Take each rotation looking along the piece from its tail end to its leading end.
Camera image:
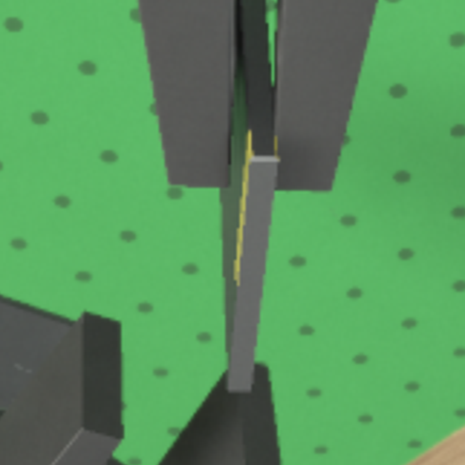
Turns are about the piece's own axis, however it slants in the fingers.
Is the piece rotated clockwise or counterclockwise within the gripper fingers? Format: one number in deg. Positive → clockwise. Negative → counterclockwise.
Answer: -4.2
